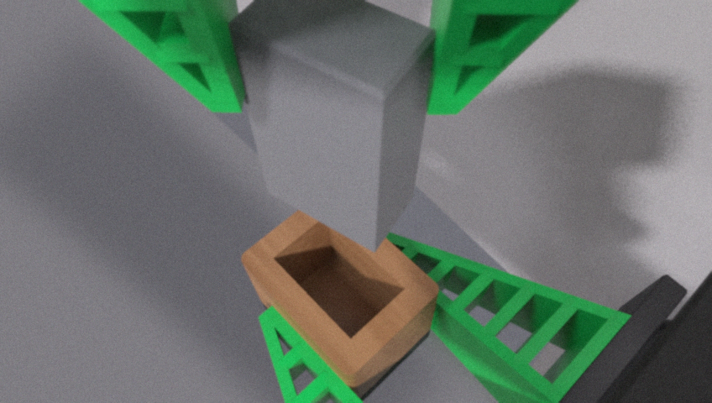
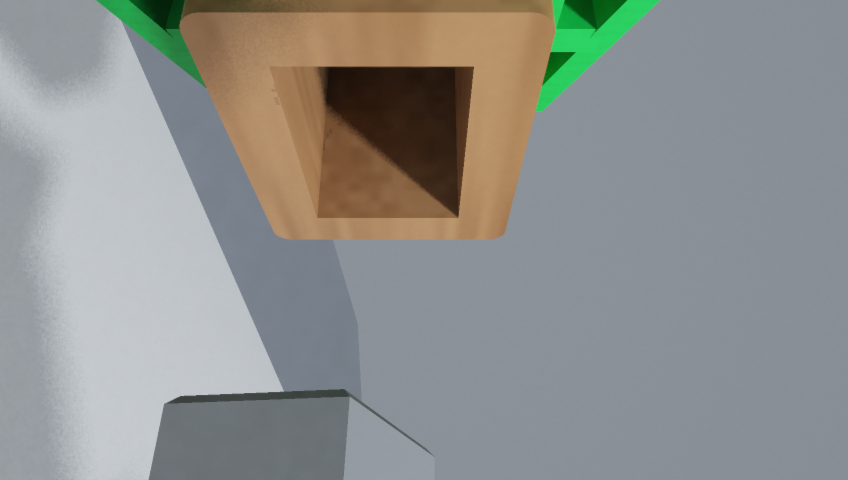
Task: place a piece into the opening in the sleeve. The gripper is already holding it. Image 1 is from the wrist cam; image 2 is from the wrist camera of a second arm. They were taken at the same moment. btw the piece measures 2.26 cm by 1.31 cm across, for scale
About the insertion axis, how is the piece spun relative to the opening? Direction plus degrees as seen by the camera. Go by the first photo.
CCW 14°
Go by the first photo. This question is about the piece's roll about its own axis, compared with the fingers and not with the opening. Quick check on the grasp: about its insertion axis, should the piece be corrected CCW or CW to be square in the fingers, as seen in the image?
CCW
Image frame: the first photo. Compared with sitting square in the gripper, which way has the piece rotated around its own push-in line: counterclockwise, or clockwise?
It has rotated clockwise, by 32 degrees.
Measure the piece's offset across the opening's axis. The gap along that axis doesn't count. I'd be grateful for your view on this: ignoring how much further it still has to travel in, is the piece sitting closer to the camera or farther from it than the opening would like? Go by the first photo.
farther
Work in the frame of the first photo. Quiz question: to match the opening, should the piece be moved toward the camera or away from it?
Toward it
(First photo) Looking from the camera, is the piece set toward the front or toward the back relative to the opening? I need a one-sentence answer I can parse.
It is set toward the back.
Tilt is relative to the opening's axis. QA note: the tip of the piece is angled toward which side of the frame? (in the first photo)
Left
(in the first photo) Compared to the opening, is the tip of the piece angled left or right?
Left.
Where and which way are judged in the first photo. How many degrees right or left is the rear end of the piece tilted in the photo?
2° right.
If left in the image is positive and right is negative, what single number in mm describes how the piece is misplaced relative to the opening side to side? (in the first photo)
-2.6 mm
